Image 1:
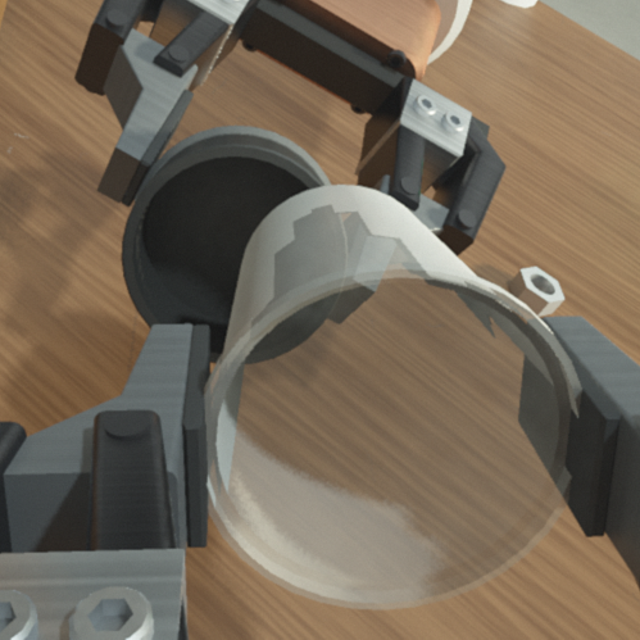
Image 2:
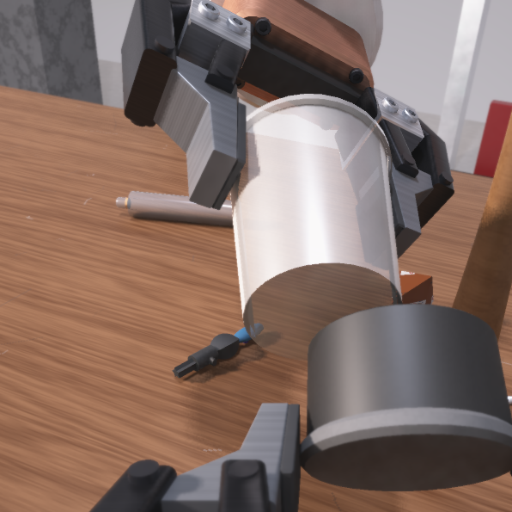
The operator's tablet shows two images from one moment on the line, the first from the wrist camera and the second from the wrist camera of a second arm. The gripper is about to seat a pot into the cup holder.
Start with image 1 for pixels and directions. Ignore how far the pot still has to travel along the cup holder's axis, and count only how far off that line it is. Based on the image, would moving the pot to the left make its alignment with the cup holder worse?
No
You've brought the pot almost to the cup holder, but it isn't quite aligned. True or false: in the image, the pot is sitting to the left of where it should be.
False
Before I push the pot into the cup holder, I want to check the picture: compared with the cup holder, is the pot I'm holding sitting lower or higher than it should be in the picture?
lower
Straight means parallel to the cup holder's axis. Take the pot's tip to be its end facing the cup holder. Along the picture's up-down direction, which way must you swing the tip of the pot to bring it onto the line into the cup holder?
Downward
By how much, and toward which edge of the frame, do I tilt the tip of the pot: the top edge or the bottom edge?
8° toward the bottom edge
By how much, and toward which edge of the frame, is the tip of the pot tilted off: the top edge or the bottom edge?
8° toward the top edge
